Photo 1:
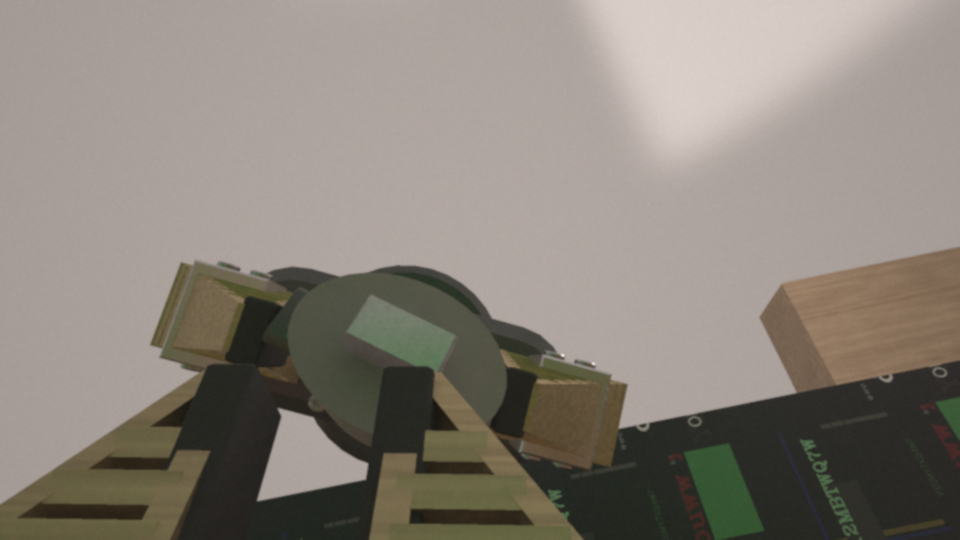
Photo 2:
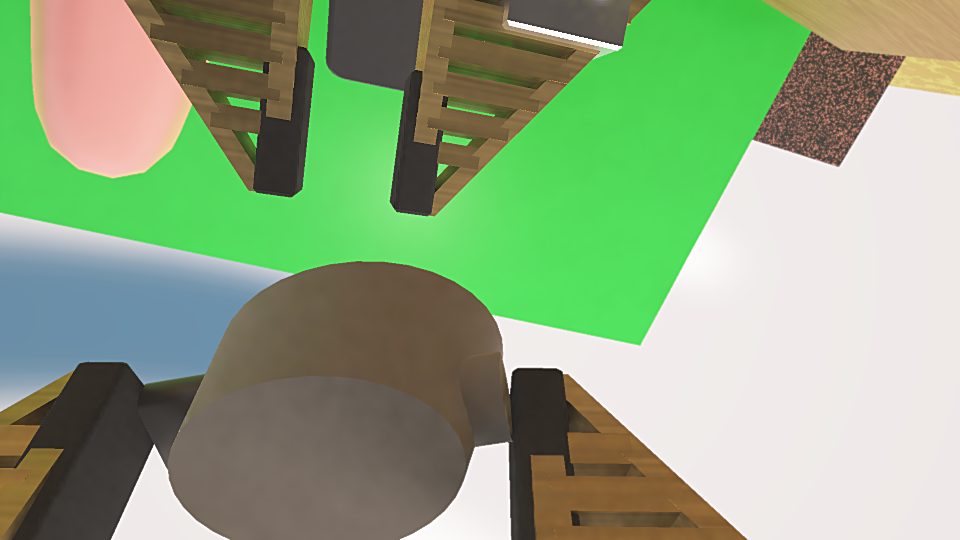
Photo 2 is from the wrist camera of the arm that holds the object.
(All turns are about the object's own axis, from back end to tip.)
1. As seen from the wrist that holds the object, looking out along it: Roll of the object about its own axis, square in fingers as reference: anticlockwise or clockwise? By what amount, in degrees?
12 degrees anticlockwise

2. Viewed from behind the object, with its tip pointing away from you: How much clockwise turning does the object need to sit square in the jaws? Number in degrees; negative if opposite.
12

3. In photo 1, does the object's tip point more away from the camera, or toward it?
Toward

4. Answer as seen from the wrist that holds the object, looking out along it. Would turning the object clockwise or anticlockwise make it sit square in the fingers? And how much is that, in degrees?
12 degrees clockwise
